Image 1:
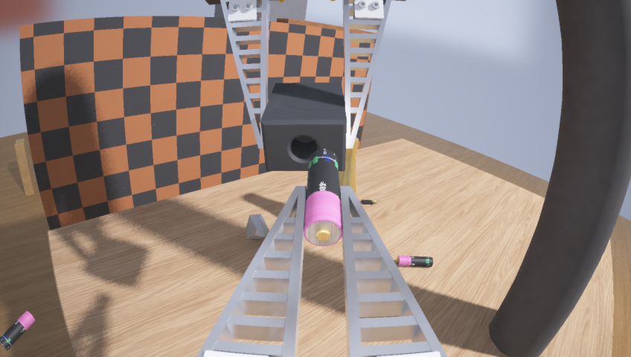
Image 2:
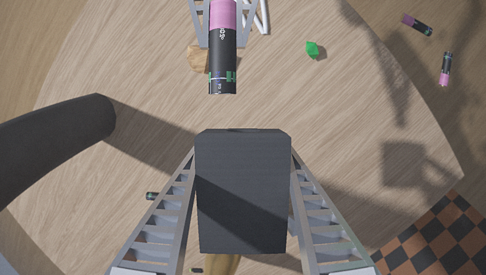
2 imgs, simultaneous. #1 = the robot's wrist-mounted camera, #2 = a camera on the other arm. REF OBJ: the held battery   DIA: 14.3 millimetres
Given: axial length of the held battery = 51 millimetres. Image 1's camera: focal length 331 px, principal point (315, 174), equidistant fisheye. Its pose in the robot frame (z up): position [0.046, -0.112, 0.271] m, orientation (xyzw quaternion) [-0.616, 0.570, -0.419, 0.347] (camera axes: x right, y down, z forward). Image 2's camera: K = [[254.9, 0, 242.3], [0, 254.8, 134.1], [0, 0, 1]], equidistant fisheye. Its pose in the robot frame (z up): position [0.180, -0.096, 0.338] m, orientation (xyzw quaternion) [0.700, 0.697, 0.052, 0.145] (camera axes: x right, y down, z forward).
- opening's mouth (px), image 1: (303, 149)
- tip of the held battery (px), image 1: (323, 161)
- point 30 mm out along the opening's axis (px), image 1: (300, 181)
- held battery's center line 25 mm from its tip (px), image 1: (323, 192)
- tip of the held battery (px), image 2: (222, 94)
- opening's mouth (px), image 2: (243, 130)
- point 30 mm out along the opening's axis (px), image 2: (243, 73)
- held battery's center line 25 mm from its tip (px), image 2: (222, 46)
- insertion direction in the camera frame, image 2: [0.00, 0.99, 0.10]
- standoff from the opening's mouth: 18.8 mm
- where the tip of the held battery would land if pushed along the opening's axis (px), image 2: (222, 131)
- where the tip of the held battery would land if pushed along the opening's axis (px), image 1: (323, 142)

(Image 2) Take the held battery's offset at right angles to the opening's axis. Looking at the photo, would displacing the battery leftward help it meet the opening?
No

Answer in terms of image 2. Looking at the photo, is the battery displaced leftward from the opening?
Yes

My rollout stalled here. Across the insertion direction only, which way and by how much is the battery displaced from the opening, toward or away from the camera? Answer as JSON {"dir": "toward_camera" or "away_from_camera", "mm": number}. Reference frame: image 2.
{"dir": "toward_camera", "mm": 3.6}

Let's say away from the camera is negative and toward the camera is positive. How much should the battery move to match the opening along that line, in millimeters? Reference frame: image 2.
-3.6 mm
